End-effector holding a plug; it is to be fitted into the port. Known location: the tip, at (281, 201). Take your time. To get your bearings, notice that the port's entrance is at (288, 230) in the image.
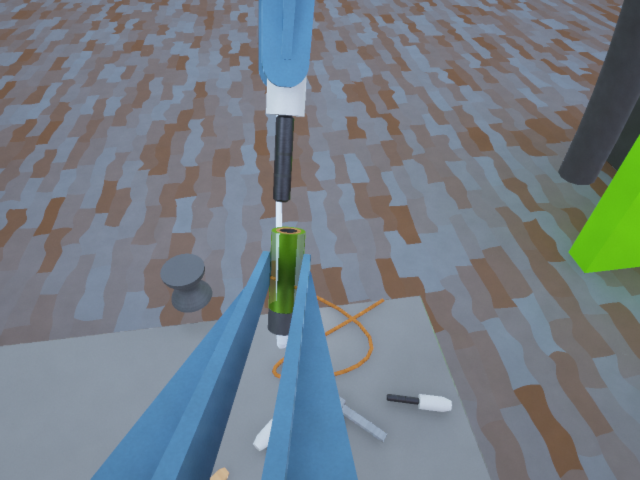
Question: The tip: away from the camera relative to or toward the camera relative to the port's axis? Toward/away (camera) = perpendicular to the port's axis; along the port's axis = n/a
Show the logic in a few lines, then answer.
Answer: Tip at (281, 201), port at (288, 230)
Gap along the axis ≈ 11.5 mm
Pushed straight in, it lands at (280, 232)
Its miss has a component of 1.8 px toward the camera
Scale that way ≈ 0.65 px/mm
Offset = 1.8 / 0.65 = 2.8 mm
Answer: toward
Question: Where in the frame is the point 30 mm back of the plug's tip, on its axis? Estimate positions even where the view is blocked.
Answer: (285, 115)
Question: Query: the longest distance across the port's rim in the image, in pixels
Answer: 18 px
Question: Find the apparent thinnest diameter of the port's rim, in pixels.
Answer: 4 px
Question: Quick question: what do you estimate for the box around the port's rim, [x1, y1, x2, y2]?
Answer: [279, 228, 297, 233]
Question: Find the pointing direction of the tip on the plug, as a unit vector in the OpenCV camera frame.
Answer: [-0.07, 0.96, 0.26]
